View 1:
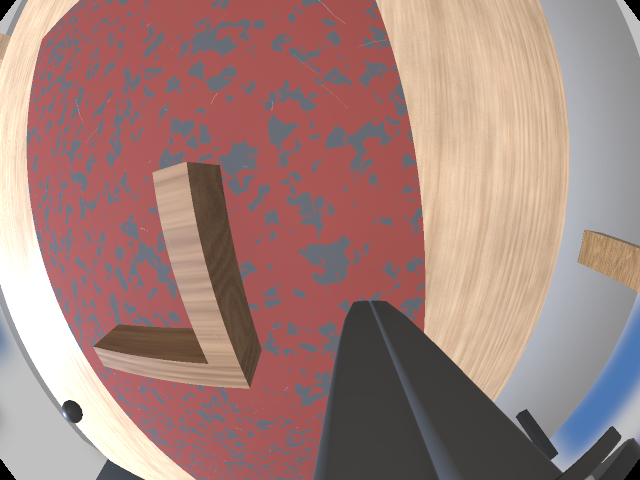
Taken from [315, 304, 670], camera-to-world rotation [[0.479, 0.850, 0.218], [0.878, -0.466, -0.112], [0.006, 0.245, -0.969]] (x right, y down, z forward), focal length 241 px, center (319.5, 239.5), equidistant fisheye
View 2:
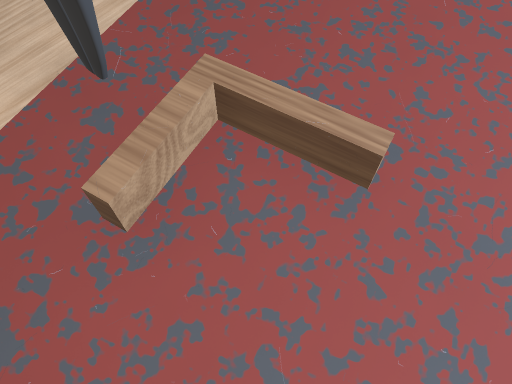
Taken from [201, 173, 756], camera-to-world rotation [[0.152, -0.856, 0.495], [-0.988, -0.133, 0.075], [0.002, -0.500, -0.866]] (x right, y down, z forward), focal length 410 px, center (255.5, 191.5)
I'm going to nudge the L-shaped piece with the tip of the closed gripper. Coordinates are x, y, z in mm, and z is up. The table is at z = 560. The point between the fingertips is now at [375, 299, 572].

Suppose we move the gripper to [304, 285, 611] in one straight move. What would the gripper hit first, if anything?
Nothing
